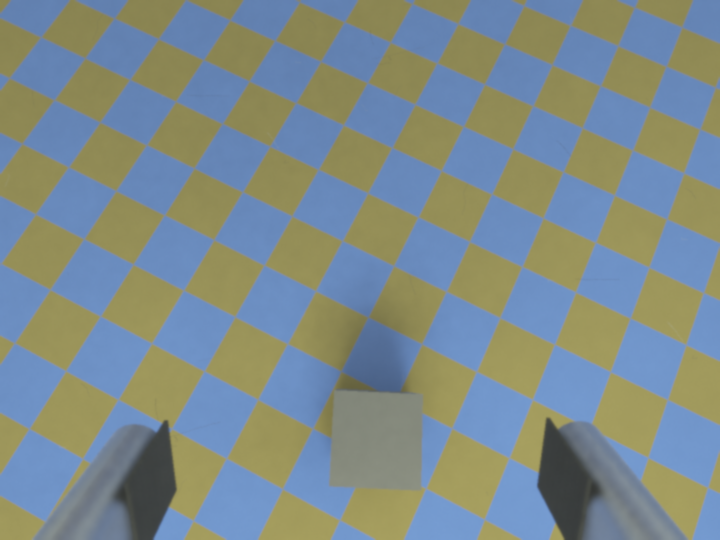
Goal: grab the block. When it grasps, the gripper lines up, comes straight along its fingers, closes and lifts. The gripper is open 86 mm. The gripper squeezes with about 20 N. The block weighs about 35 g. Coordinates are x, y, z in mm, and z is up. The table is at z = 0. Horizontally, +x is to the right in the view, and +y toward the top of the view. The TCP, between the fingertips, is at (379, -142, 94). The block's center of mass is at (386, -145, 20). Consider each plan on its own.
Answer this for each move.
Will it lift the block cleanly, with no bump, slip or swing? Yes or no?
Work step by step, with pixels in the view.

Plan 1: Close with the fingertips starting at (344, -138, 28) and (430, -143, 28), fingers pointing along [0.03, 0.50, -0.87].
Open fingertips: (260, 416) and (494, 429)
Their height above the table: 28 mm
Way in: clear.
The fingers overlap it by 20 mm from their tips.
Width at the pads: 30 mm
Once gripped, the pads press on it head-on.
Weight: about 35 g
Center of mass: (374, 433)
The pads can hold that.
Answer: Yes

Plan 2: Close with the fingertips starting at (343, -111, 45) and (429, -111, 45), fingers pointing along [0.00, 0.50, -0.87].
Open fingertips: (252, 338) and (499, 337)
Their height above the table: 45 mm
Way in: clear.
Between the pads: nothing. They close 8 mm to the side of it.
Answer: No

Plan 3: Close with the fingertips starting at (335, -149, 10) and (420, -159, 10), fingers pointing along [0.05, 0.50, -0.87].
Open fingertips: (244, 442) and (459, 467)
Their height above the table: 10 mm
Way in: clear.
The fingers overlap it by 29 mm from their tips.
Width at the pads: 31 mm
Once gripped, the pads press on it head-on.
Weight: about 35 g
Center of mass: (374, 433)
The pads can hold that.
Answer: Yes

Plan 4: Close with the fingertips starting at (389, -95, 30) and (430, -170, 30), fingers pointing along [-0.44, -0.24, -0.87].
Open fingertips: (383, 299) and (501, 512)
Their height above the table: 30 mm
Way in: clear.
The fingers overlap it by 5 mm from their tips.
They meet a corner or a slope.
That's too steep for friction to hold.
Answer: No

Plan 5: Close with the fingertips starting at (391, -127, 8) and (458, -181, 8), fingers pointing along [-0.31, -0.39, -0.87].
Open fingertips: (383, 385) and (557, 525)
Their height above the table: 8 mm
Way in: a finger hits the block at (381, 391).
Answer: No

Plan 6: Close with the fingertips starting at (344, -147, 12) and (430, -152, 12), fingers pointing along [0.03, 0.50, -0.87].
Open fingertips: (266, 436) and (482, 450)
Their height above the table: 12 mm
Way in: clear.
The fingers overlap it by 30 mm from their tips.
Width at the pads: 30 mm
Once gripped, the pads press on it head-on.
Weight: about 35 g
Center of mass: (374, 433)
The pads can hold that.
Answer: Yes
